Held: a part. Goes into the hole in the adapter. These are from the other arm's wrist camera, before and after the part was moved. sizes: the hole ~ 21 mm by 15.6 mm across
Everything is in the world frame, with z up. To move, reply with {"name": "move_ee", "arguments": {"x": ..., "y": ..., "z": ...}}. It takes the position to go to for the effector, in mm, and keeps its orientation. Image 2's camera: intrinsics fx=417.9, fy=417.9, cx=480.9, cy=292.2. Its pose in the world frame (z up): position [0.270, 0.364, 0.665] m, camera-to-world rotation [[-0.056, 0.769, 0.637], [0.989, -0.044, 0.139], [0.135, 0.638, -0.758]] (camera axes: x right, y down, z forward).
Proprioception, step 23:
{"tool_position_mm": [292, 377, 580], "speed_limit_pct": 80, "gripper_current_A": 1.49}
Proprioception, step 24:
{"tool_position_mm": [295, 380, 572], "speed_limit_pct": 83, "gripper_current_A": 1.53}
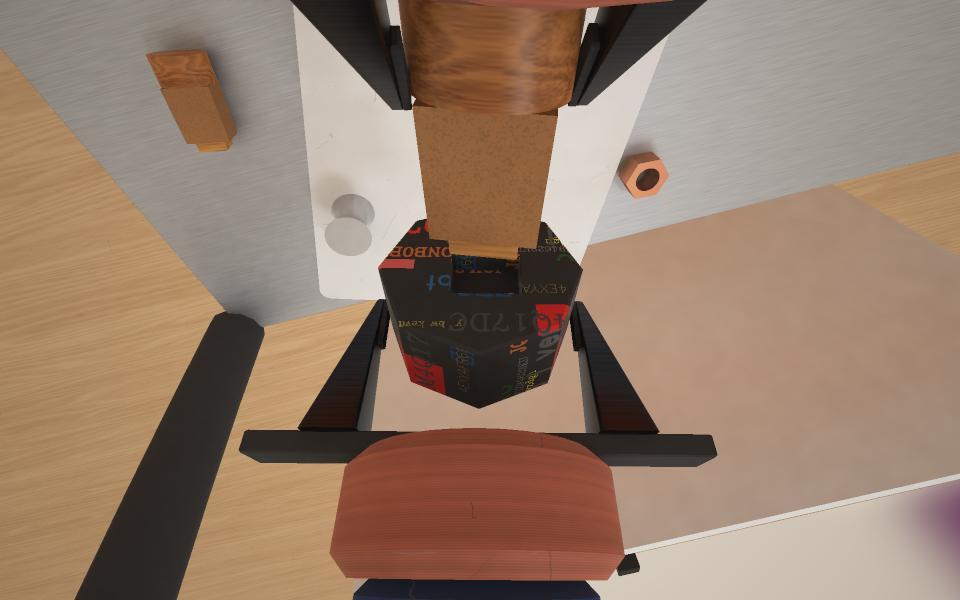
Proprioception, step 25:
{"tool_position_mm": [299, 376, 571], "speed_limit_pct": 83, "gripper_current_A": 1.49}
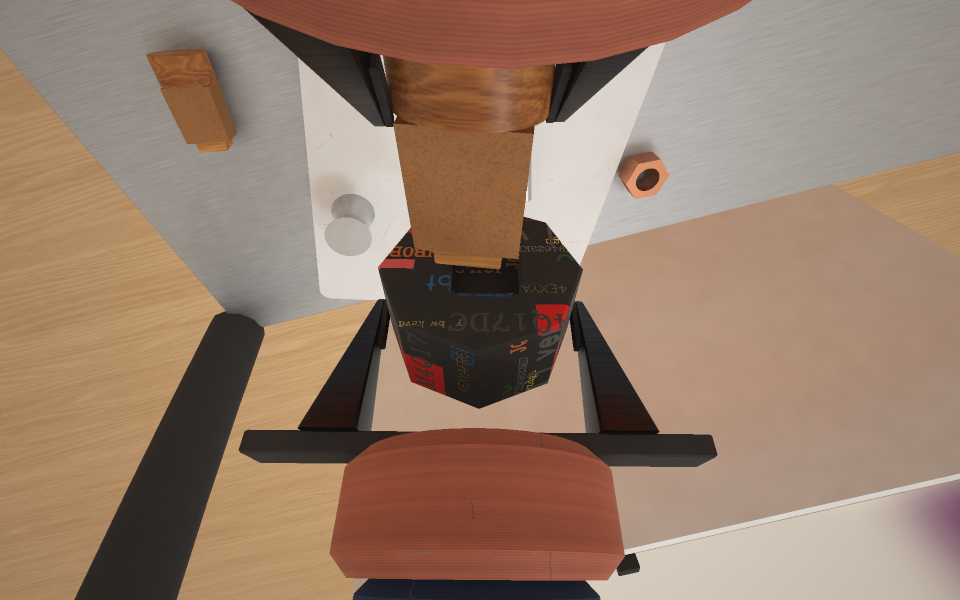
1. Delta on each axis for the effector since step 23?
[7, -1, -9]
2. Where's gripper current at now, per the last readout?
1.49 A
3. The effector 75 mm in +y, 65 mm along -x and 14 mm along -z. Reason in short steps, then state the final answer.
Now at [299, 376, 571]
Move by [-65, 75, -14]
x: 299 - 65 = 234
y: 376 + 75 = 451
z: 571 - 14 = 557
Final answer: {"name": "move_ee", "arguments": {"x": 234, "y": 451, "z": 557}}
